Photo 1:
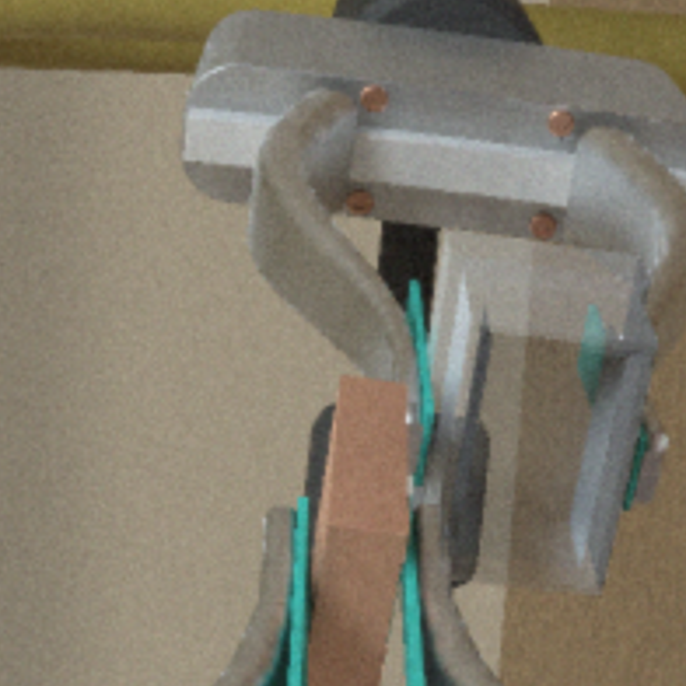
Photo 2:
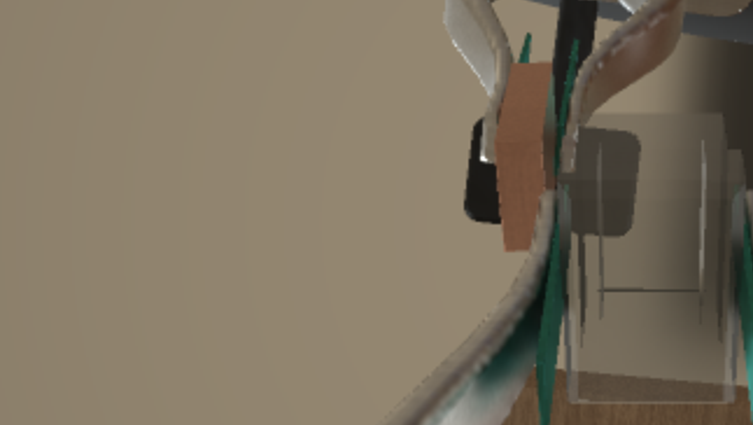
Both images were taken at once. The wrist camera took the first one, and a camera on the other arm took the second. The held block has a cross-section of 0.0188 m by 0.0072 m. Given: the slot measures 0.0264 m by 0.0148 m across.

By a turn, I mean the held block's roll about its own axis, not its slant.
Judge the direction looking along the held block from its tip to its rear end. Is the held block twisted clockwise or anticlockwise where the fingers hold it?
anticlockwise
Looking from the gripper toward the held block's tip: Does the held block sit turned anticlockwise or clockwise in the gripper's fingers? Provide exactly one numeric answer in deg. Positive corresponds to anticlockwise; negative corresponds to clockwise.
-9.3
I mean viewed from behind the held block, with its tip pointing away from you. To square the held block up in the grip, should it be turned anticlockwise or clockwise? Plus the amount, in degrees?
9.3 degrees anticlockwise
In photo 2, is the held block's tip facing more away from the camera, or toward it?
toward
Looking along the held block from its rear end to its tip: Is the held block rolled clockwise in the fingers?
yes
